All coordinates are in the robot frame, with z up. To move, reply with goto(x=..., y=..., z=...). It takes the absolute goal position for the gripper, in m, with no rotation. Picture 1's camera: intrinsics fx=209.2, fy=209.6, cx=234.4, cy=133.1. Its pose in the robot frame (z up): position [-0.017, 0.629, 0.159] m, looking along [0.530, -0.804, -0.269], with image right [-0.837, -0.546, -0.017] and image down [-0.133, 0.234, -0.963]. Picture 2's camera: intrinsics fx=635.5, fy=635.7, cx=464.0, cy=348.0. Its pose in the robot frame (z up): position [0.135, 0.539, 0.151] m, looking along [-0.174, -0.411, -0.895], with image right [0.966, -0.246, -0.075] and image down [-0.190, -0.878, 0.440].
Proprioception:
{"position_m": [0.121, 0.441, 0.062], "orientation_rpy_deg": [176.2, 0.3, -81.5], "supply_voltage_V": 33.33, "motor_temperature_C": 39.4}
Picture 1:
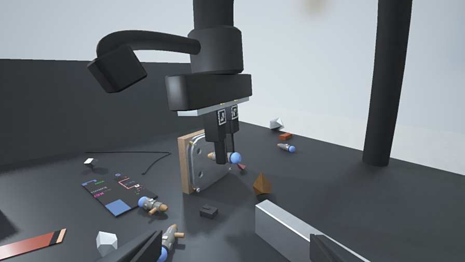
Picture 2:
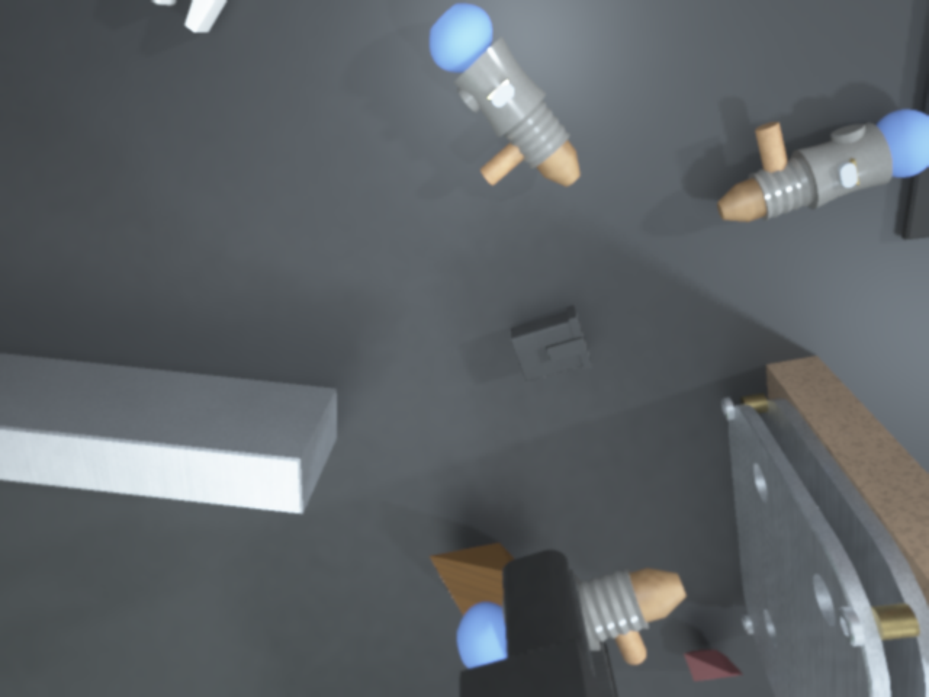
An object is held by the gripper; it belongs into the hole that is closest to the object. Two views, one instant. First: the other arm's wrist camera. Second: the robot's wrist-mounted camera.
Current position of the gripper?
[0.121, 0.441, 0.062]
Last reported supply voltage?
33.33 V
